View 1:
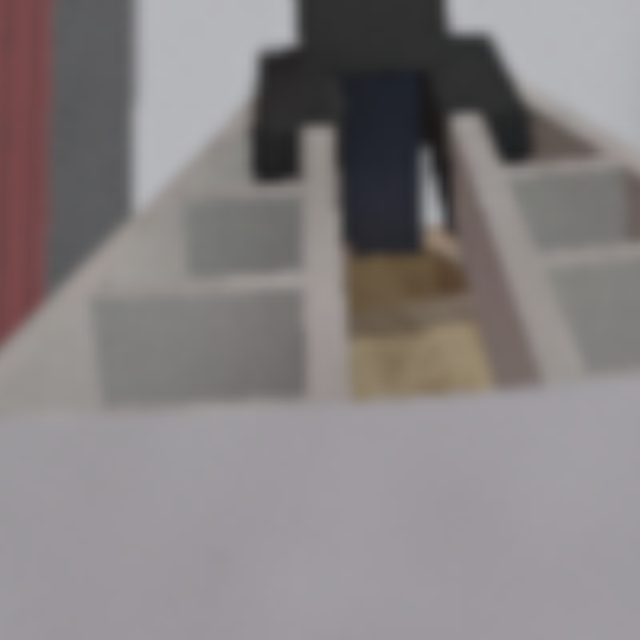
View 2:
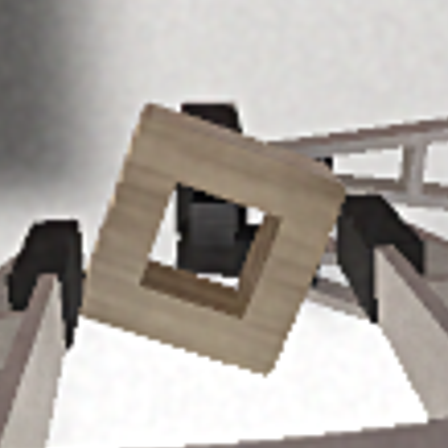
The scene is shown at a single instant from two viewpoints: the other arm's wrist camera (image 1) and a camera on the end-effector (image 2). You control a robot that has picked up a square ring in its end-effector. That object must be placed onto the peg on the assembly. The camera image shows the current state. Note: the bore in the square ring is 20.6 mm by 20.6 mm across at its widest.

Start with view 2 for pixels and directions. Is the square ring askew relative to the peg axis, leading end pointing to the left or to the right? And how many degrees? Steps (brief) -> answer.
Leading end at (205, 225)
10 mm back along its center line: (208, 239)
If it were straight, that would be at (205, 239)
The difference has a component of 2.4 px to the right
At about 5.23 px/mm, that's 2.4 / 5.23 = 0.5 mm
Its back end leans asin(0.5 / 10) = 3° that way, so its leading end points to the left
Answer: left, 3 degrees

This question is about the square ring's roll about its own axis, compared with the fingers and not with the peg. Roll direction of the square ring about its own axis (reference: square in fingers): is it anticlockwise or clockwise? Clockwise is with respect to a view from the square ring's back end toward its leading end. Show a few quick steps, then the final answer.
Across its leading end, its midline runs from (112, 193) to (296, 256)
Square in the fingers, that would run from (107, 233) to (303, 217)
So it's rolled about 24° clockwise
Answer: clockwise

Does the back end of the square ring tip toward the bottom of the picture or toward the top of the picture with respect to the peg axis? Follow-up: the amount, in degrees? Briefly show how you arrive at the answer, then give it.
Leading end at (205, 225)
10 mm back along its center line: (208, 239)
If it were straight, that would be at (205, 239)
The difference has a component of 0.6 px toward the bottom of the picture
At about 5.08 px/mm, that's 0.6 / 5.08 = 0.1 mm
Its back end leans asin(0.1 / 10) = 1° that way, so its leading end points toward the top of the picture
Answer: down, 1 degree

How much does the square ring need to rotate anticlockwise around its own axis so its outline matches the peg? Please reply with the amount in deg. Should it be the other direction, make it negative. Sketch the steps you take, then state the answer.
Across its leading end, its midline runs from (112, 193) to (296, 256)
Matched to the peg, that would run from (106, 224) to (303, 225)
So it's rolled about 19° clockwise
Answer: 19
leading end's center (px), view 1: (381, 279)
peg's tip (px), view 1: (388, 244)
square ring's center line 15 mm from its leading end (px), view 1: (388, 393)
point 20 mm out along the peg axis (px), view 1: (396, 395)
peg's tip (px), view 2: (213, 224)
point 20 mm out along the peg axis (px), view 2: (214, 252)
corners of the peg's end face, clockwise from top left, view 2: (191, 203), (236, 203), (234, 246), (191, 245)
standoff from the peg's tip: 5.1 mm
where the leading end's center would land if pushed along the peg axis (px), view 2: (205, 219)
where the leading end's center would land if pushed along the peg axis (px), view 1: (379, 239)

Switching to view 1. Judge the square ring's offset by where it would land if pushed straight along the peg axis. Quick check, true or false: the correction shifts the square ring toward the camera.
True

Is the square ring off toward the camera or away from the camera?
away from the camera
